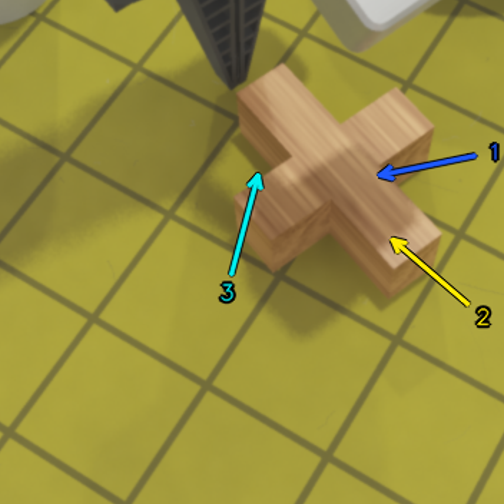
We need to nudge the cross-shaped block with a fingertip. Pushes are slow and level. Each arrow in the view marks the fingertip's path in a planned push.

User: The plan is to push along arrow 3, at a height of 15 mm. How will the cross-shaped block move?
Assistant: It slides, and turns clockwise by about 25° (seen from above).
